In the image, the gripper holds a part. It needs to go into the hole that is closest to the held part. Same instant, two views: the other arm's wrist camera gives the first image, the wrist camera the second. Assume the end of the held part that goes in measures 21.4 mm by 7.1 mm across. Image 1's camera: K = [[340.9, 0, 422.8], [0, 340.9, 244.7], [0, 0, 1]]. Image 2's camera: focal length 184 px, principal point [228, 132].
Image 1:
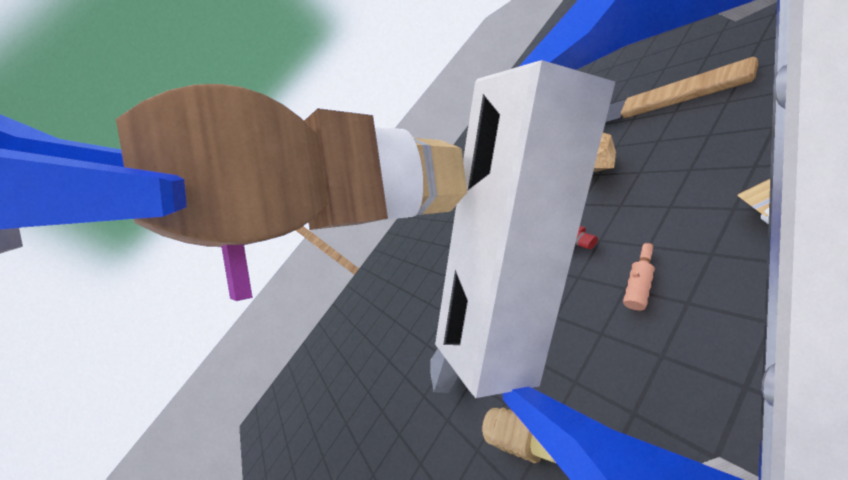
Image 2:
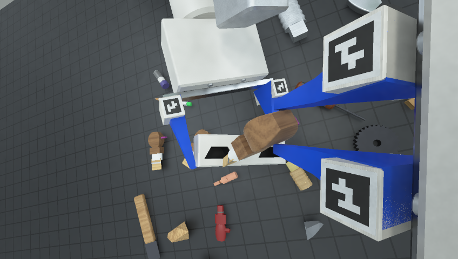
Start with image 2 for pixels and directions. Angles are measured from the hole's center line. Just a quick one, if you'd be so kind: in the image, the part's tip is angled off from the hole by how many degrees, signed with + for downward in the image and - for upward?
+19°
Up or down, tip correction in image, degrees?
Up 19°
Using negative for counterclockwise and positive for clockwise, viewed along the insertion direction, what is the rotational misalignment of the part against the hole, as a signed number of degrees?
-18°
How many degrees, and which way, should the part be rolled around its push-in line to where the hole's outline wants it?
18° clockwise.
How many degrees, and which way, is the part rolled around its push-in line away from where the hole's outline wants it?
18° counterclockwise.
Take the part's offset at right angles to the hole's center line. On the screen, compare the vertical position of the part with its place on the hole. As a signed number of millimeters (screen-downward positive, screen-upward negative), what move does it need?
-6 mm
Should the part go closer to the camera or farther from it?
Closer
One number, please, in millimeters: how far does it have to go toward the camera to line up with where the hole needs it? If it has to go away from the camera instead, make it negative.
+9 mm
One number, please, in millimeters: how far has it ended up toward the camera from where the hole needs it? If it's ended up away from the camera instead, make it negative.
-9 mm
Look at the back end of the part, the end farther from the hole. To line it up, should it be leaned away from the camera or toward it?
Toward it
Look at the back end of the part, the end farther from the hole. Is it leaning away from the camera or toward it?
Away
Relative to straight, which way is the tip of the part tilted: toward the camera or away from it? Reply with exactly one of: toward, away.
toward
